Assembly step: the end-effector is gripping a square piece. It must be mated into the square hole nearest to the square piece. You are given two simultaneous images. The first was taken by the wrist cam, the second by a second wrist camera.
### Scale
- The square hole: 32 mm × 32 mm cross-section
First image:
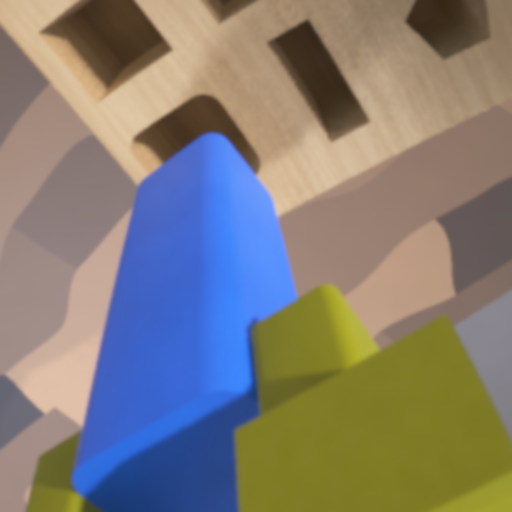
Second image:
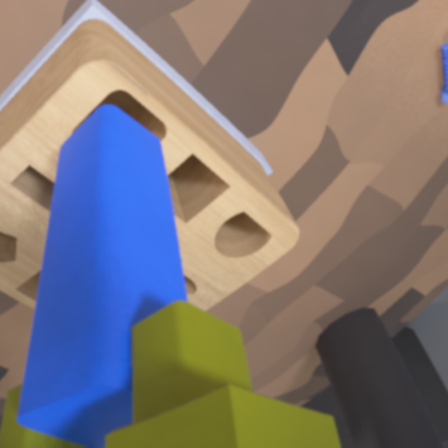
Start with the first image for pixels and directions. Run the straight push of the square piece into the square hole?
Not yet. Swing the square piece's rear end 3° to the left and 3° further from the camera, pivoting on its tip. Roll it 3° clockwise, as seen from its rear end. Shift the square piece 4.8 mm to the left and 4.6 mm nearer to the camera. Then push it straight in.
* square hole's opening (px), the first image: [195, 155]
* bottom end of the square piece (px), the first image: [205, 197]
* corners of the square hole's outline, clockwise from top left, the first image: [122, 143], [209, 86], [268, 169], [183, 218]
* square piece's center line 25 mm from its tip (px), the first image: [205, 236]
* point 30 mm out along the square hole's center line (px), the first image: [187, 196]
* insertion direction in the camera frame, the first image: [0.06, -0.68, 0.73]
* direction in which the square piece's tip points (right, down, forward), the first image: [0.00, -0.64, 0.77]
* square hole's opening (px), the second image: [119, 133]
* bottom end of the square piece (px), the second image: [110, 149]
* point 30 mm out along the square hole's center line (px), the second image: [125, 174]
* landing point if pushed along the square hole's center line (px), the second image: [107, 125]
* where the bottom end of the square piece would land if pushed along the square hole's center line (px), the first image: [208, 171]
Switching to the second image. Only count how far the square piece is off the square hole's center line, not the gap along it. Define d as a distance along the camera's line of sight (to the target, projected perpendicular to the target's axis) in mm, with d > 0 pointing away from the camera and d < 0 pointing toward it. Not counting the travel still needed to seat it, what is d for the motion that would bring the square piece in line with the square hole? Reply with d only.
4.9
